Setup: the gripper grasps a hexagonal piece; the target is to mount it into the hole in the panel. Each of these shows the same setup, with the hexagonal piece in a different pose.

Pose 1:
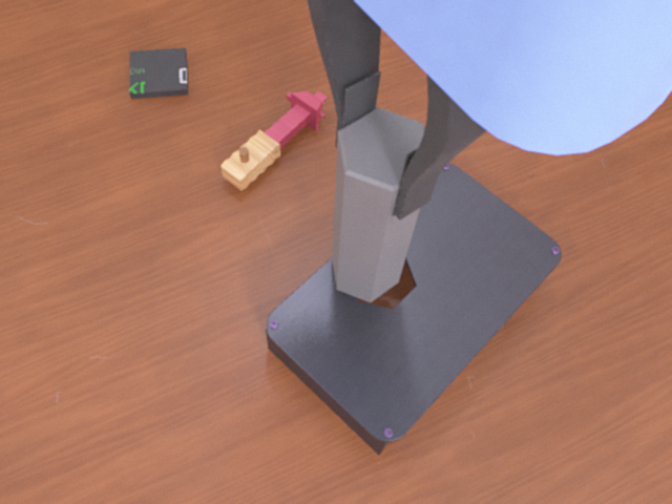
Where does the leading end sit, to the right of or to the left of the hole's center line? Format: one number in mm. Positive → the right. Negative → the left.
-8.8

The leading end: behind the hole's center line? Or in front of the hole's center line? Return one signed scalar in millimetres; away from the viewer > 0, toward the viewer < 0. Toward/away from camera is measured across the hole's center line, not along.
1.2

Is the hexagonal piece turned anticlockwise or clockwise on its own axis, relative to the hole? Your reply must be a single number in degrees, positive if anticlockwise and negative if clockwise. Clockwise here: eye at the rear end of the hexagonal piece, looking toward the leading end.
-8.7

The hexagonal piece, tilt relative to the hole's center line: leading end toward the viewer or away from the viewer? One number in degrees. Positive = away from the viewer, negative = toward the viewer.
3.2
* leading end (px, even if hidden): [364, 270]
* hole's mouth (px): [381, 277]
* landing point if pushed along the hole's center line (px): [364, 271]
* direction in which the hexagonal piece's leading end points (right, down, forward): [-0.02, 0.41, 0.91]

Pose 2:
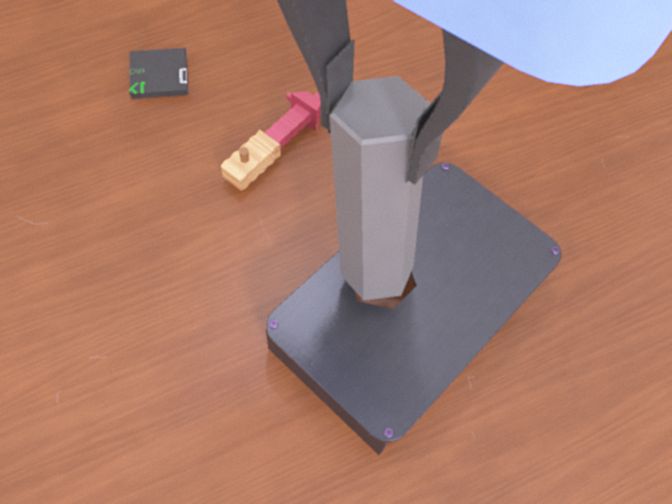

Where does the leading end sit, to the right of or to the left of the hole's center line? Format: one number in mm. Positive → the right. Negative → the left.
-2.8

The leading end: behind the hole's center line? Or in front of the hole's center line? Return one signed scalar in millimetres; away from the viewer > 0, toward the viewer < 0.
-2.0

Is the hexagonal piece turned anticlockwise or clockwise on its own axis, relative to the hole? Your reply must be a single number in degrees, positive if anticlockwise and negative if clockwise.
20.5

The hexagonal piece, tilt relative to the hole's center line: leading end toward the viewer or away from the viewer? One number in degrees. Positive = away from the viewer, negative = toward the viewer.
-3.8
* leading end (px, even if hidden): [377, 271]
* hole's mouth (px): [381, 277]
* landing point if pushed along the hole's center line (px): [375, 279]
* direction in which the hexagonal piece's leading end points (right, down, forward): [0.05, 0.54, 0.84]

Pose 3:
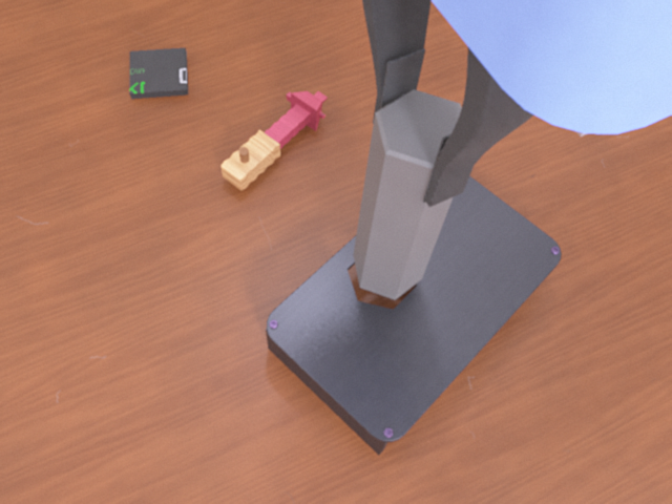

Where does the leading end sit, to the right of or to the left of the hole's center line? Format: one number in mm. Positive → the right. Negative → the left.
1.3

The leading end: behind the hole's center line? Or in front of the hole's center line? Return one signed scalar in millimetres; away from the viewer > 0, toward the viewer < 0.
2.1

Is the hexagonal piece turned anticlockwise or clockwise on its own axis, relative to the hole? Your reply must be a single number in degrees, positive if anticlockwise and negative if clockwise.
-6.6

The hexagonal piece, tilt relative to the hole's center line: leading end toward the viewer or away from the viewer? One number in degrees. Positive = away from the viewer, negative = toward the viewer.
0.0
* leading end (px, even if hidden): [387, 268]
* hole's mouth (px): [381, 277]
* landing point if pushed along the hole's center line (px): [385, 274]
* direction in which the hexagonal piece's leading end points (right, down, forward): [-0.04, 0.46, 0.89]

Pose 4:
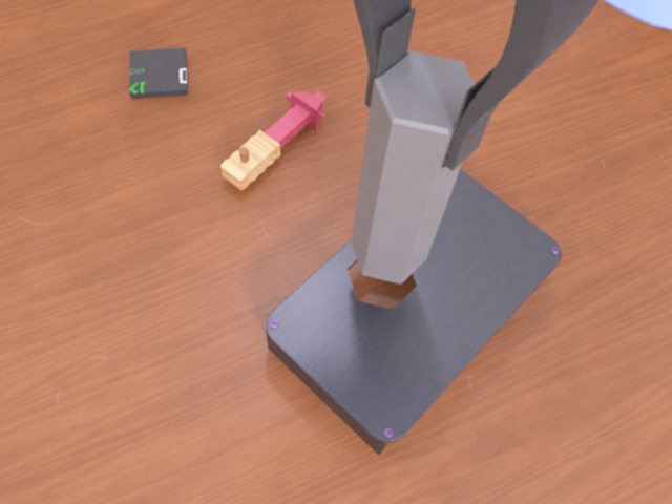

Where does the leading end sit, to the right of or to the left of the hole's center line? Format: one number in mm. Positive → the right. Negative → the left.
0.0

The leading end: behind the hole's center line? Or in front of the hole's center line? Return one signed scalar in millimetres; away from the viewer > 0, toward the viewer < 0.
0.0

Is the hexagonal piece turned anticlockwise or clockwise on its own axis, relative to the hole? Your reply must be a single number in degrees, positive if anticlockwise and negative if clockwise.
0.0

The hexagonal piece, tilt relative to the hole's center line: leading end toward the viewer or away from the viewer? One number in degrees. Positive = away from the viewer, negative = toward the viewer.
0.0
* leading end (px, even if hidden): [388, 251]
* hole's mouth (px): [381, 277]
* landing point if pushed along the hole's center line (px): [381, 277]
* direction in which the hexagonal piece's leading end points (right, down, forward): [-0.04, 0.46, 0.89]

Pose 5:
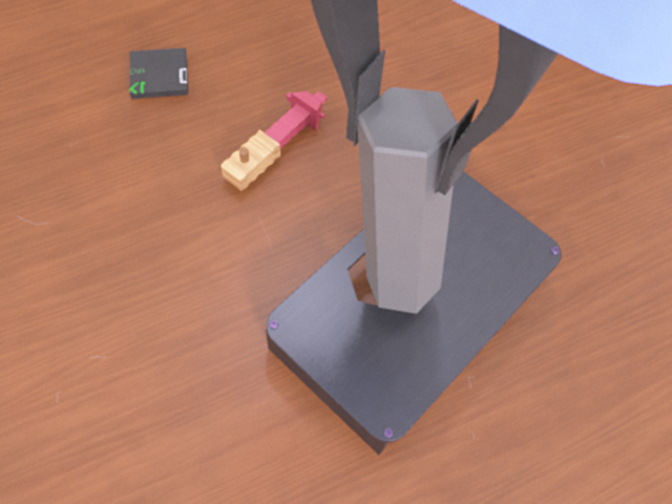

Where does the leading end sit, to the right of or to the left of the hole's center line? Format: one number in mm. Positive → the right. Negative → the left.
10.4

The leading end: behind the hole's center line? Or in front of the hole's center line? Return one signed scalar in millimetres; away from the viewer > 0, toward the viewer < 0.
-5.5

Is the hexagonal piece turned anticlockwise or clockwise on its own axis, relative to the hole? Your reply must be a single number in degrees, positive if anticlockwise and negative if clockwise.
0.8

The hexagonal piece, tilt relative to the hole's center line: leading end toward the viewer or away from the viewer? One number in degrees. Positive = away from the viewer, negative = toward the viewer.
-3.4
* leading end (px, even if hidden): [403, 283]
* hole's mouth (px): [381, 277]
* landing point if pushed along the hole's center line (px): [399, 293]
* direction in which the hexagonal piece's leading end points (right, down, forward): [0.08, 0.54, 0.84]

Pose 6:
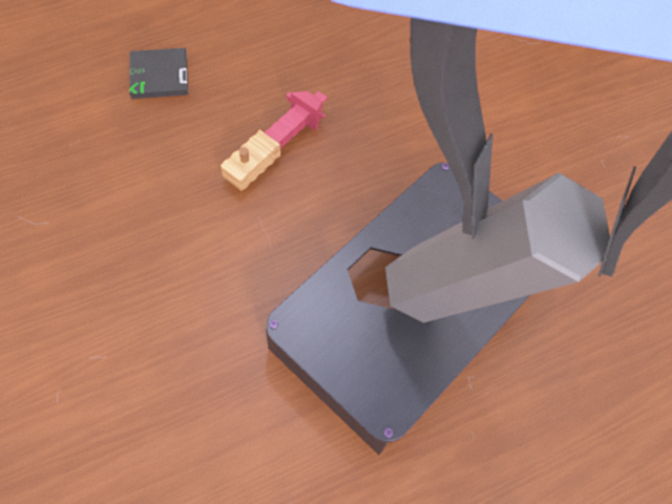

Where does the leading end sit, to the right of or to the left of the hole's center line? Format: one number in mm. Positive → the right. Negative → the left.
16.7

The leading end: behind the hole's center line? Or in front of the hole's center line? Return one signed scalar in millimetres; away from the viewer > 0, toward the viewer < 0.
-7.4

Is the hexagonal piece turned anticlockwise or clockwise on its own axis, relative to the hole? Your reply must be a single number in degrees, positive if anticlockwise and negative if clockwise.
-6.8

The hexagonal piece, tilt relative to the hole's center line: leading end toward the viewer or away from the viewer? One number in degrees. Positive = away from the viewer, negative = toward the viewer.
8.6
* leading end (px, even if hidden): [417, 284]
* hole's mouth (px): [381, 277]
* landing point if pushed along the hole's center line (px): [411, 301]
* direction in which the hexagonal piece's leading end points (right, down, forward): [-0.32, 0.21, 0.93]

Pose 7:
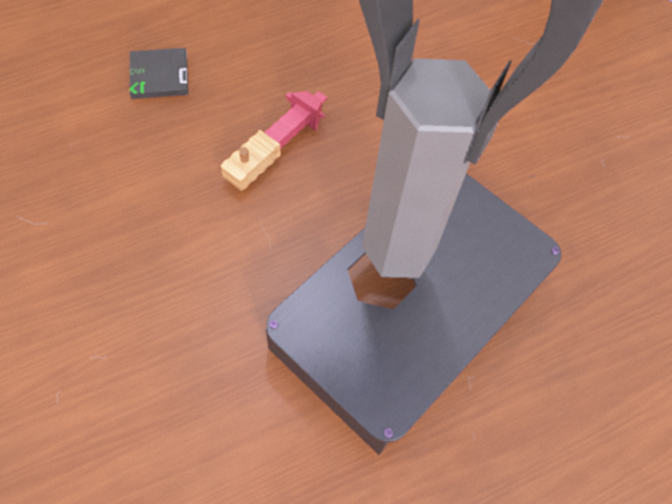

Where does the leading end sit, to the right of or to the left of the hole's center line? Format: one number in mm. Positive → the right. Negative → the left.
4.3

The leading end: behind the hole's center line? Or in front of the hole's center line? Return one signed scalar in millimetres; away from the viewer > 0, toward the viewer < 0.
6.5

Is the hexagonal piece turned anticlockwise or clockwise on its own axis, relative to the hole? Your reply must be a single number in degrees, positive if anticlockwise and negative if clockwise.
13.1

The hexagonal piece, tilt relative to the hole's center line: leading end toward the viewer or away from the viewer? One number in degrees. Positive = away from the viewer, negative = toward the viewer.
0.0
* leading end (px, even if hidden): [398, 249]
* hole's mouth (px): [381, 277]
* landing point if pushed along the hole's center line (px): [393, 268]
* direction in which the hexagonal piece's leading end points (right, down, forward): [-0.04, 0.46, 0.89]
